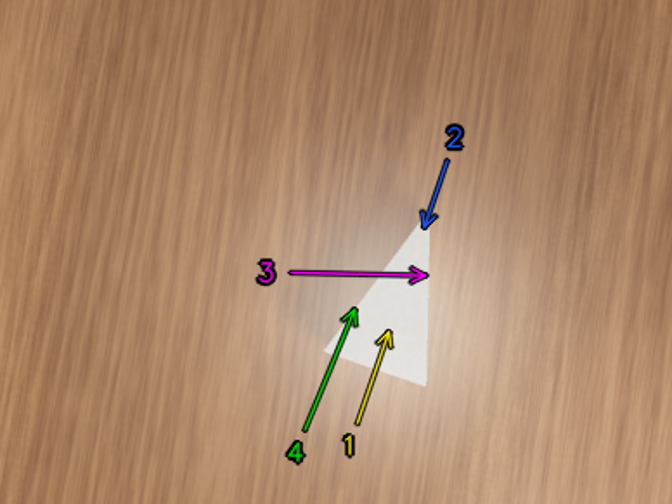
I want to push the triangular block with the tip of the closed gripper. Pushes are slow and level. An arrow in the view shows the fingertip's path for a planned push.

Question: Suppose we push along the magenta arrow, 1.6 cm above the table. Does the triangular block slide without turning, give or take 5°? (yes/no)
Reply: no
